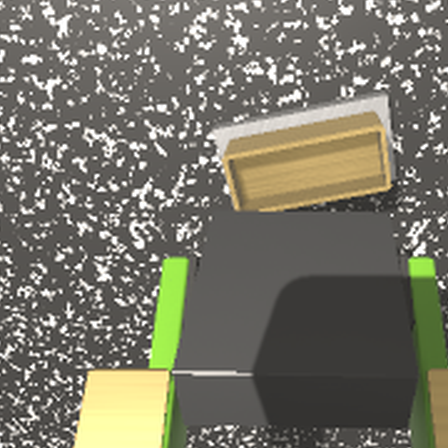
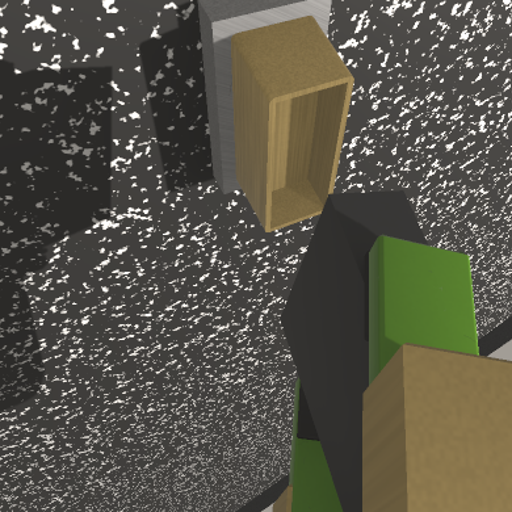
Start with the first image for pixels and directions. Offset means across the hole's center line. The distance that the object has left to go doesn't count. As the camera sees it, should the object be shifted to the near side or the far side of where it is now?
the near side
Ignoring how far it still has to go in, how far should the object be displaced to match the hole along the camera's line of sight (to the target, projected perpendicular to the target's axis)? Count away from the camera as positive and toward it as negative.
-7.7 mm
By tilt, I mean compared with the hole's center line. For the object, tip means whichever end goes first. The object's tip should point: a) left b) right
a
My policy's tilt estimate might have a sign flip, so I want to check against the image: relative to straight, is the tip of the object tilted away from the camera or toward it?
The tip is tilted toward the camera.
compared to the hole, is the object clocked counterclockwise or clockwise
clockwise
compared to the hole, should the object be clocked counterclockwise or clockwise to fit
counterclockwise
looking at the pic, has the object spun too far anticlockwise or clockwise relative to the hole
clockwise
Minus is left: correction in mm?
2.4 mm
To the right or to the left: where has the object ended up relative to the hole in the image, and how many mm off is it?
To the left, 2.4 mm
